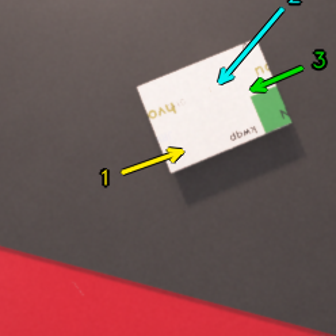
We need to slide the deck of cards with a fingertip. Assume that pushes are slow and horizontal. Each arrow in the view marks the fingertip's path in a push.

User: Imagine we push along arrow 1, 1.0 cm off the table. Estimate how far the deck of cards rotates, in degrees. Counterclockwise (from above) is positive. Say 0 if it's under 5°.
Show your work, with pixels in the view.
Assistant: The push goes from (123, 172) to (181, 151).
In the view, it goes mostly right.
The center of mass is at (214, 106).
The push's line passes below the center of mass.
Pushing right, below the center of mass, turns it counterclockwise.
Answer: 11
